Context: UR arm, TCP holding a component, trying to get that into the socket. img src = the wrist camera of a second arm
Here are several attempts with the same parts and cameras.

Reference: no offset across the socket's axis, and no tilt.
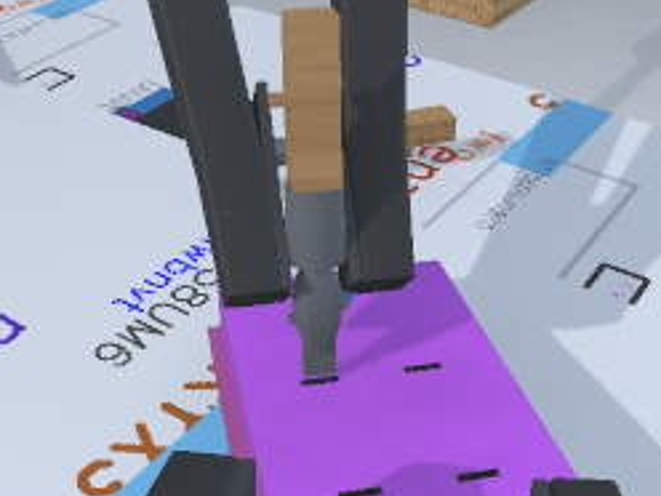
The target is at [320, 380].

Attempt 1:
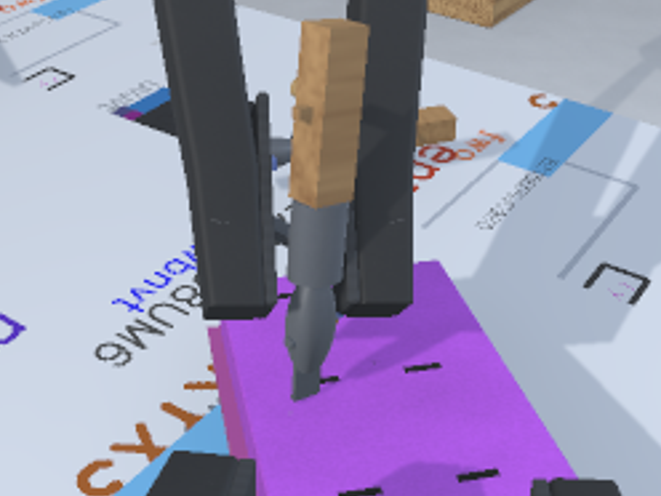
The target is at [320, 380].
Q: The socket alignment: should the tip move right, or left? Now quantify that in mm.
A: 2.5 mm right

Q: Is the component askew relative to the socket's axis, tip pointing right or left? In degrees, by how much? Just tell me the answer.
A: 6 degrees left

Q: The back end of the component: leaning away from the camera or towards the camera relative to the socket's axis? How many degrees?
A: 4 degrees away

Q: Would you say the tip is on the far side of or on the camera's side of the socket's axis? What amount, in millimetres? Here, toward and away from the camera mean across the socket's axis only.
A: 5.3 mm to the camera's side

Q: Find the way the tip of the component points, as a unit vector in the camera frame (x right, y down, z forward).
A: [-0.10, 0.94, 0.32]

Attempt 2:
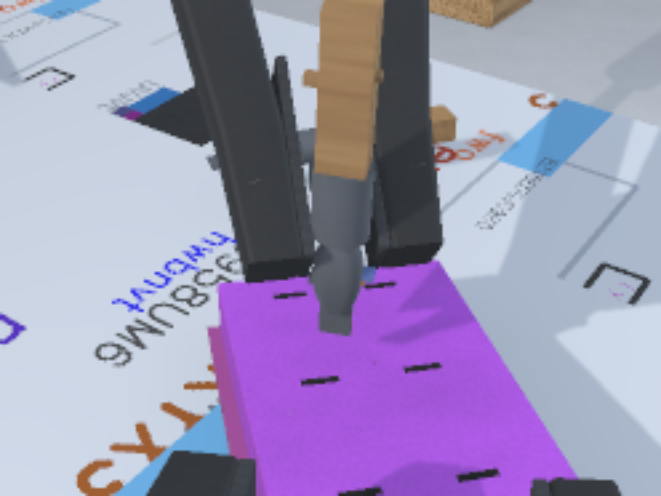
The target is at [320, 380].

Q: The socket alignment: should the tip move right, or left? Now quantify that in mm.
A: 2.7 mm left

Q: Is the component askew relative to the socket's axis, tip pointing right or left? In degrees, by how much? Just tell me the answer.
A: 3 degrees left

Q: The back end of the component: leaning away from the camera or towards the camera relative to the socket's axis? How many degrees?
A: 14 degrees towards

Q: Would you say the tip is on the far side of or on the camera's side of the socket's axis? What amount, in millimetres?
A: 3.5 mm to the far side

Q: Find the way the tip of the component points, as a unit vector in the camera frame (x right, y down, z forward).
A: [-0.07, 0.80, 0.60]

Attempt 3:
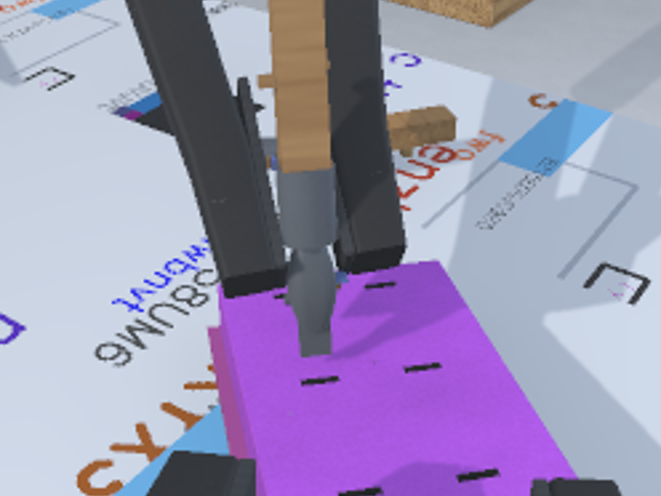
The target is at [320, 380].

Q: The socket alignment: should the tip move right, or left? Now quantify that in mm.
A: 0.5 mm right

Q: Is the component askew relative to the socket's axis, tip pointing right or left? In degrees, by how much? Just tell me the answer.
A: 2 degrees right

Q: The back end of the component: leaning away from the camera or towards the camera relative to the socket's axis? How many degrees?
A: 1 degree away

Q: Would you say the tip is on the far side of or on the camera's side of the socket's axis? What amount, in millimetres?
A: 3.5 mm to the far side

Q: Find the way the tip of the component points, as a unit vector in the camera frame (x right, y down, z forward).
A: [0.03, 0.93, 0.38]

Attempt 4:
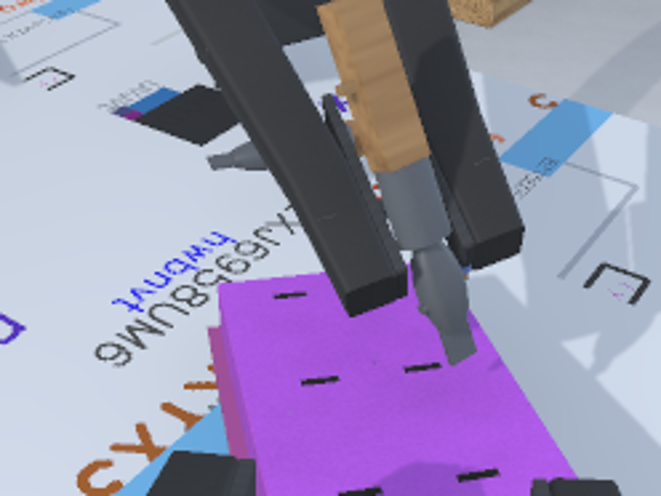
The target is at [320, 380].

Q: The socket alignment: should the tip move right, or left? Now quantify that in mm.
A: 23.5 mm left

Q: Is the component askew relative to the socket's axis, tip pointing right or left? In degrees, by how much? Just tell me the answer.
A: 18 degrees right

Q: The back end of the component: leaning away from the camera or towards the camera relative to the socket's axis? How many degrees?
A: 9 degrees away

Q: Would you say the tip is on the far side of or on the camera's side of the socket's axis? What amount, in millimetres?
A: 1.9 mm to the camera's side

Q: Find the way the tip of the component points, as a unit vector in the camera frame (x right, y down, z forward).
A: [0.30, 0.92, 0.23]

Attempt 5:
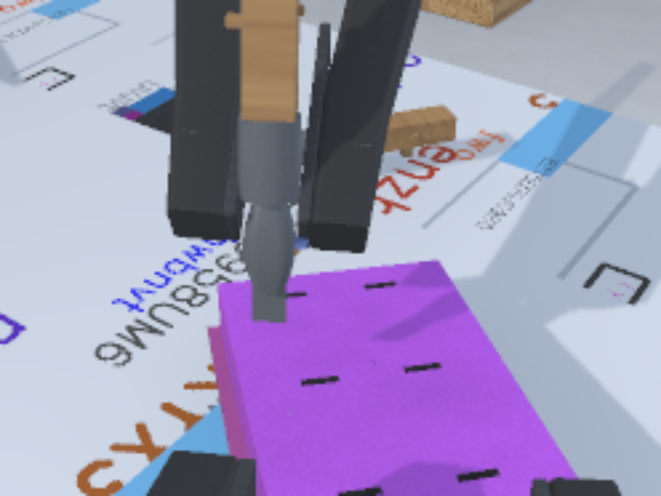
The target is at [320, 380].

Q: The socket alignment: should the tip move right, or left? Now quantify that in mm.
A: 7.7 mm right

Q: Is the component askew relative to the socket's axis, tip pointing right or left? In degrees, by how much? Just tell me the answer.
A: 3 degrees left

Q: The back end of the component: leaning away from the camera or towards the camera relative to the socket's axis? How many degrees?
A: 0 degrees

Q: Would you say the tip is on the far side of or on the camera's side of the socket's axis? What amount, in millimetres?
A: 3.6 mm to the camera's side

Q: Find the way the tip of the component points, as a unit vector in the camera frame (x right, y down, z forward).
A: [-0.04, 0.92, 0.39]

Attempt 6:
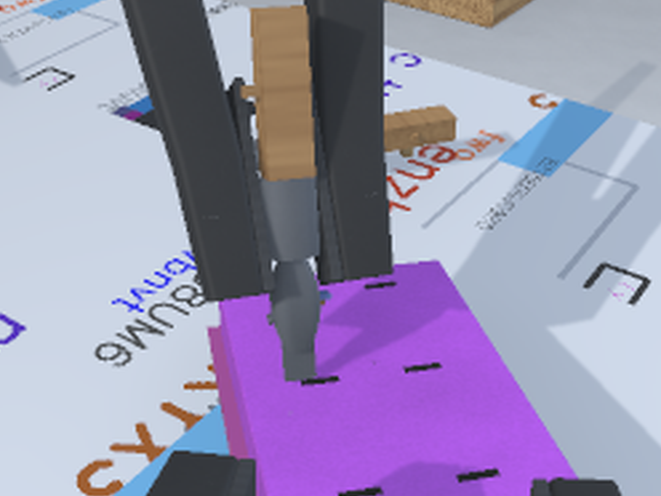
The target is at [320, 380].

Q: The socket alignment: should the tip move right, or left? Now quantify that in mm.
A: 3.2 mm right

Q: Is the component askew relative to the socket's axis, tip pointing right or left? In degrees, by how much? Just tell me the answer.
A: 2 degrees right

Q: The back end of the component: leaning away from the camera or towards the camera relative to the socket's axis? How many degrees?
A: 13 degrees away

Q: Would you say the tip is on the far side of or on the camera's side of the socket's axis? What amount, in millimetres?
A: 0.7 mm to the camera's side

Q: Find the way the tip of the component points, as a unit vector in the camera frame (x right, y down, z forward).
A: [0.04, 0.98, 0.19]

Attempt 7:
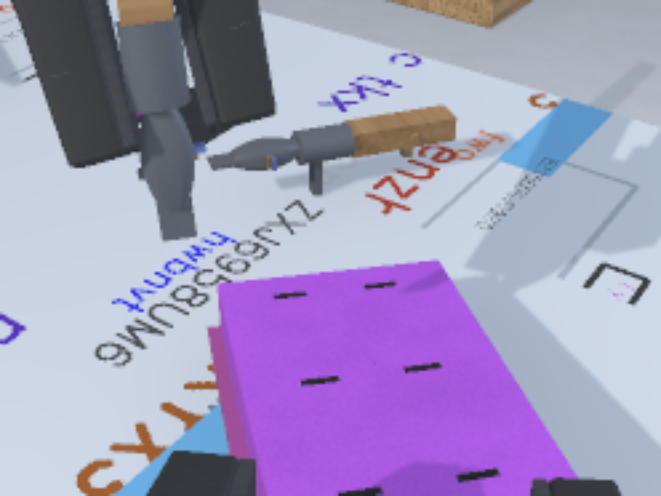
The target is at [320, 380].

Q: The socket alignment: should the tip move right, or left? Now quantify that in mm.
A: 20.8 mm right

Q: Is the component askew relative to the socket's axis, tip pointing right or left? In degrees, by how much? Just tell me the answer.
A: 4 degrees right

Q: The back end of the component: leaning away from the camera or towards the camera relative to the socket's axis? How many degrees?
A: 3 degrees away

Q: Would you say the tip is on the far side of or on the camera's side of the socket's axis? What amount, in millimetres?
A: 2.2 mm to the camera's side

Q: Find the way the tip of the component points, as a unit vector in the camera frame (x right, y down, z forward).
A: [0.08, 0.93, 0.36]
